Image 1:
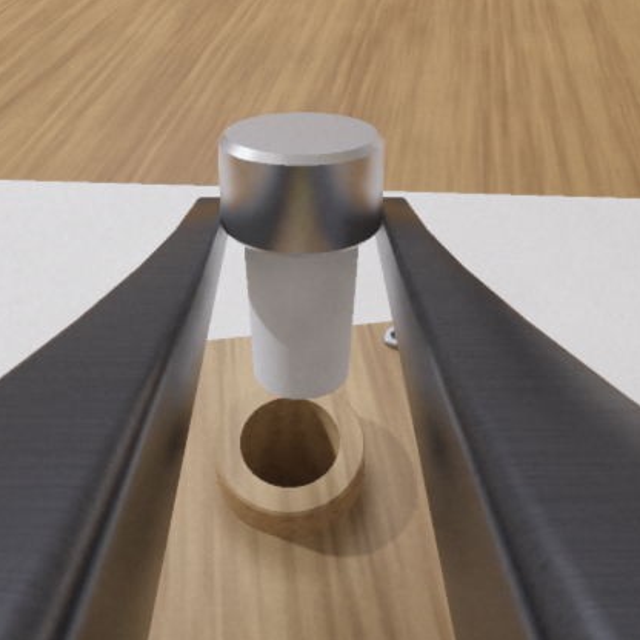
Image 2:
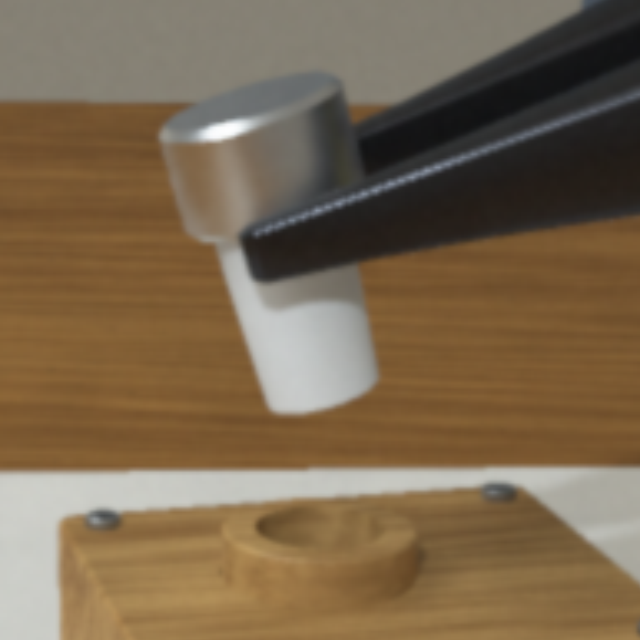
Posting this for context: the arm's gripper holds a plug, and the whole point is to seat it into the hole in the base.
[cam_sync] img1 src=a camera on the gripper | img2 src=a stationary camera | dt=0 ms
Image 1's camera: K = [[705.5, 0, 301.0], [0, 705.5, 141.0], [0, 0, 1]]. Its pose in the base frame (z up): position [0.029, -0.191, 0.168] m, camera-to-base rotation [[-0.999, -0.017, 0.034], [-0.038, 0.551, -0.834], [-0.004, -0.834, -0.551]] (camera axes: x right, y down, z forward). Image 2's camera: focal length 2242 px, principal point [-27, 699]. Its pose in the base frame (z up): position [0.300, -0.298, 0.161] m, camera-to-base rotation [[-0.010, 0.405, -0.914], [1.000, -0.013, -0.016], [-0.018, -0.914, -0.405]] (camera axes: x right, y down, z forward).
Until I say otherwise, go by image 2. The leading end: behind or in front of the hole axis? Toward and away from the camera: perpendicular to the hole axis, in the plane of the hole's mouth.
Behind
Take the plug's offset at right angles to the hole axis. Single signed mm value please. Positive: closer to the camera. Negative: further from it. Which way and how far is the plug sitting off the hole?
-1.9
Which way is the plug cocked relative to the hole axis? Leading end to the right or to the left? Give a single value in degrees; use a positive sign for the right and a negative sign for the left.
16
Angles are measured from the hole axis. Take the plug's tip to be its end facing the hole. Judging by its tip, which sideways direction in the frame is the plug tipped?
Right
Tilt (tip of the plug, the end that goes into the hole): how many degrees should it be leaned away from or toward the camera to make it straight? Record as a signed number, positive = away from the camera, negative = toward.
-3°
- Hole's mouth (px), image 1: [289, 439]
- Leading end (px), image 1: [301, 369]
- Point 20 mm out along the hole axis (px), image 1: [288, 356]
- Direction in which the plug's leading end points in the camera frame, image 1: [0.00, 0.96, 0.29]
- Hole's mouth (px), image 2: [319, 527]
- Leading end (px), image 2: [323, 390]
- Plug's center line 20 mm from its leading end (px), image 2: [282, 235]
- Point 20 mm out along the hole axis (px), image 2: [327, 372]
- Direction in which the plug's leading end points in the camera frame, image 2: [0.30, 0.87, 0.39]
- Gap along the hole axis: 17.2 mm
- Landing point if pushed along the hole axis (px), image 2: [317, 522]
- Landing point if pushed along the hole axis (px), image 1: [302, 439]
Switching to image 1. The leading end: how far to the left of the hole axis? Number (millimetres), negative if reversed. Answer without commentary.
-1.9
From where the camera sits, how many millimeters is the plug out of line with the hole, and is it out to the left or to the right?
1.9 mm, to the right
